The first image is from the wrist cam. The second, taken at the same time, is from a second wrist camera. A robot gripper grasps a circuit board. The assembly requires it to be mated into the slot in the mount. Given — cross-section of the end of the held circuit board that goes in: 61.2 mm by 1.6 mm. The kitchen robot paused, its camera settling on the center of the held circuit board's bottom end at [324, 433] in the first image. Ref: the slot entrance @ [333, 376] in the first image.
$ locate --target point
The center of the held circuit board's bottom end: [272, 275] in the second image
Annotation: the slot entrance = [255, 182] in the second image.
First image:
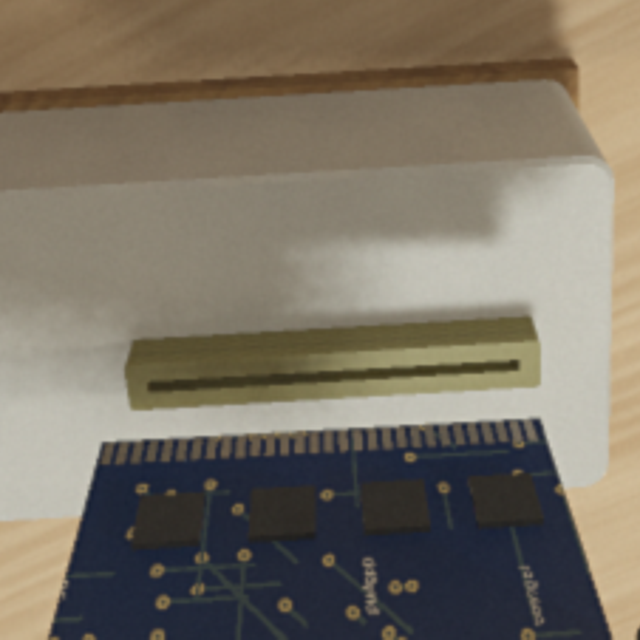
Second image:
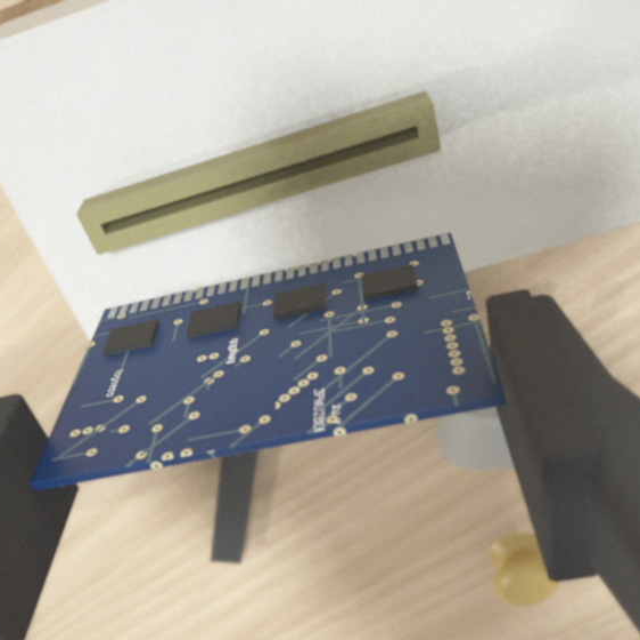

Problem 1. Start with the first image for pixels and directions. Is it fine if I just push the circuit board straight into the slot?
No. Tilt the circuit board's back end 3° left, pivoting on its leading end. Twist it 3° counterclockwise, as seen from its back end. Move the circuit board 1.3 mm right and 8.9 mm to the far side. Then guide it straight in.
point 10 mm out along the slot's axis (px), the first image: [332, 424]
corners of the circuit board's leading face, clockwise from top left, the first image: [109, 440], [532, 417], [532, 426], [110, 449]
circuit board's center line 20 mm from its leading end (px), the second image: [266, 338]
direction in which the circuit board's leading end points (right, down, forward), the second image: [0.00, -0.64, 0.77]
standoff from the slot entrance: 20.6 mm
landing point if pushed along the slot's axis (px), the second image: [272, 225]
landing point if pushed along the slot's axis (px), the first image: [326, 330]

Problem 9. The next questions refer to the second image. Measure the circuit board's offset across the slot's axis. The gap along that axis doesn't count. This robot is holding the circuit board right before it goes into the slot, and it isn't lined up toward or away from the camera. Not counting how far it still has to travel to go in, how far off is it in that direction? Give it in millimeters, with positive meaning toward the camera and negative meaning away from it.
-8.3 mm

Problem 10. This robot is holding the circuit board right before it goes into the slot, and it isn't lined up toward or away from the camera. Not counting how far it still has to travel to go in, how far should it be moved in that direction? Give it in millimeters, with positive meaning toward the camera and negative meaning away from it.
+8.3 mm
